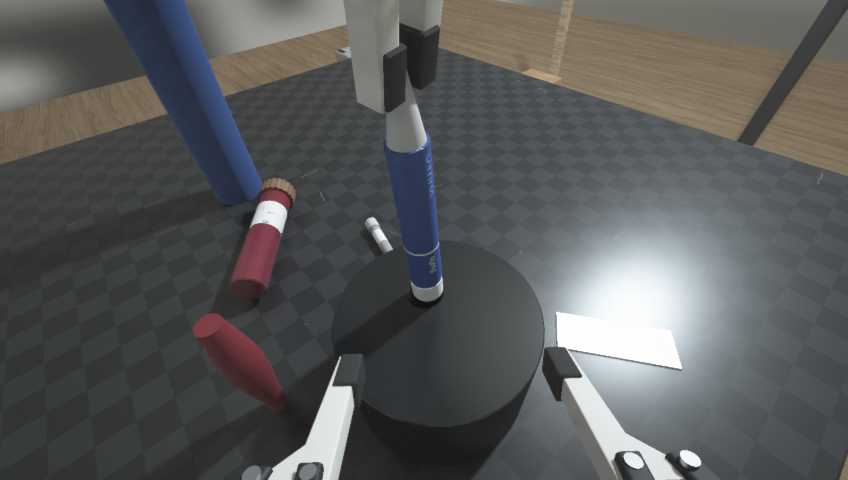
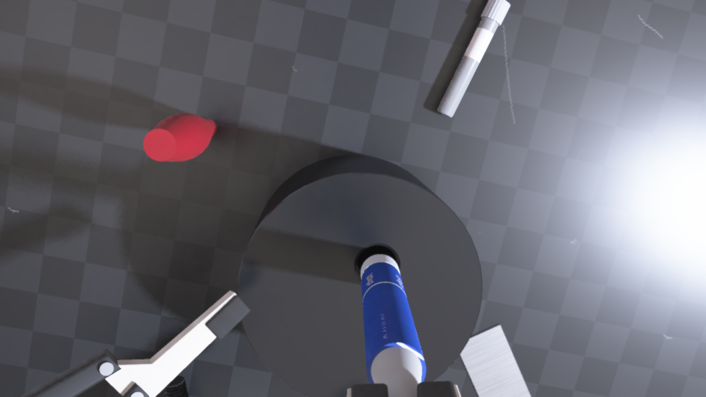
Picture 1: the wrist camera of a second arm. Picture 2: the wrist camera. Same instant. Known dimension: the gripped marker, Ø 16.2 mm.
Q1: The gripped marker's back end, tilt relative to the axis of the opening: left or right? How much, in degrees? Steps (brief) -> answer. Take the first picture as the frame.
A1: Leading end at (427, 289)
50 mm back along its center line: (418, 222)
If it were straight, that would be at (422, 219)
The difference has a component of 4.9 px left
At about 2.34 px/mm, that's 4.9 / 2.34 = 2.1 mm
Its back end leans asin(2.1 / 50) = 2° that way, so its leading end points right
Final answer: left, 2 deg
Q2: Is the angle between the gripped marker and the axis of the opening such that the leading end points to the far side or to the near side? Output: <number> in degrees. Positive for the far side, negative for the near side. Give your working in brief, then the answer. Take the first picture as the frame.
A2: If it were straight, the gripped marker would be seen about 37° from end-on
It's seen about 35° from end-on
Its back end leans 37 - 35 = 2° to the near side, so its leading end points to the far side
Final answer: 2
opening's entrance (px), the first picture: (424, 292)
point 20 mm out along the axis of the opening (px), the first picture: (423, 268)
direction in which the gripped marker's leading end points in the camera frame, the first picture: [0.09, 0.67, 0.73]
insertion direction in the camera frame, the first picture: [0.05, 0.70, 0.71]
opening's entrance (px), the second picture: (377, 265)
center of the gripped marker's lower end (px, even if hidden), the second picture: (379, 272)
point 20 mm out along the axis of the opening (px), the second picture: (382, 280)
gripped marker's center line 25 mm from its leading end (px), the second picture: (383, 291)
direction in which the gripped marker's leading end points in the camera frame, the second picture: [-0.01, -0.18, 0.98]
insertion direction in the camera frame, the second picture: [-0.06, -0.18, 0.98]
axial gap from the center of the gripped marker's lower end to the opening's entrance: 3.7 mm
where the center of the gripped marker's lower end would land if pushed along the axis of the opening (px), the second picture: (378, 269)
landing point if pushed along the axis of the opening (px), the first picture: (428, 293)
